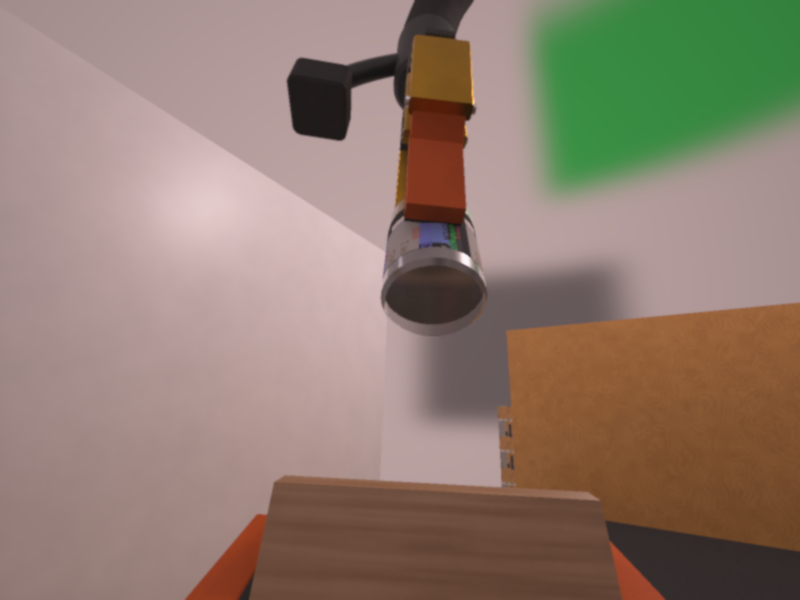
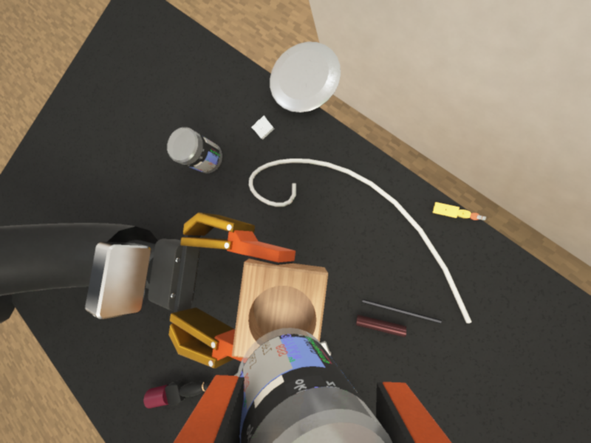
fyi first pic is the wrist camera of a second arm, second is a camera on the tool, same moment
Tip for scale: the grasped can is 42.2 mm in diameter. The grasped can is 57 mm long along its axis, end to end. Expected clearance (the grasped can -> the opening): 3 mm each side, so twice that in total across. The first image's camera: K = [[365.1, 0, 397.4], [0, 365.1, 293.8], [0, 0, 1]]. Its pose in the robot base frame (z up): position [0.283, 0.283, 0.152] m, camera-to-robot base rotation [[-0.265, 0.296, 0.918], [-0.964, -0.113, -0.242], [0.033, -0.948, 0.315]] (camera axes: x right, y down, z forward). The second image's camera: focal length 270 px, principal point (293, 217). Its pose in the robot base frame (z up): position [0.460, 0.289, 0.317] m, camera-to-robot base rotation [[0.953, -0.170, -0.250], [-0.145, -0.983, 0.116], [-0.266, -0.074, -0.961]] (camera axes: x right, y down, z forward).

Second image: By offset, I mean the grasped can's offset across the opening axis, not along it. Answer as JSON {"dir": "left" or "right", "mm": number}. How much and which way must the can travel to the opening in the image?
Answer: {"dir": "left", "mm": 4.2}
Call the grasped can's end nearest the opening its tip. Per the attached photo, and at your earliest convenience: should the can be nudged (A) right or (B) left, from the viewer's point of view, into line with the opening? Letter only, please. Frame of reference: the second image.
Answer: B
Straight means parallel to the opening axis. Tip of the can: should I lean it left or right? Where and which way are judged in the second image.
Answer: Right.
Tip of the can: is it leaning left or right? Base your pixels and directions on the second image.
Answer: Left.
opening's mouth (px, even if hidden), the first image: (436, 497)
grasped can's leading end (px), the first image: (433, 303)
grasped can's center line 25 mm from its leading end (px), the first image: (431, 265)
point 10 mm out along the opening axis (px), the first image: (435, 458)
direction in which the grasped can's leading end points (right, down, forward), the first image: [-0.04, 0.67, -0.74]
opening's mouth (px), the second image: (282, 319)
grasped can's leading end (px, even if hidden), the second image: (283, 372)
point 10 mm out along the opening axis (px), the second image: (281, 325)
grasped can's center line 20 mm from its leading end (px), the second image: (294, 401)
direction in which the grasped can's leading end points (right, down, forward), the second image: [-0.24, 0.00, 0.97]
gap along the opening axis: 67.1 mm
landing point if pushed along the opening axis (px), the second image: (288, 320)
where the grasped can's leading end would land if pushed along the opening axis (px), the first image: (434, 498)
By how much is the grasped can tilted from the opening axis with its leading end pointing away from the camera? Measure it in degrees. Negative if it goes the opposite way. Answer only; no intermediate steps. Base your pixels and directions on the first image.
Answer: -14
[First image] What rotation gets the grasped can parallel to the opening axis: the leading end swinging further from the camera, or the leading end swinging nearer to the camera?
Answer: further
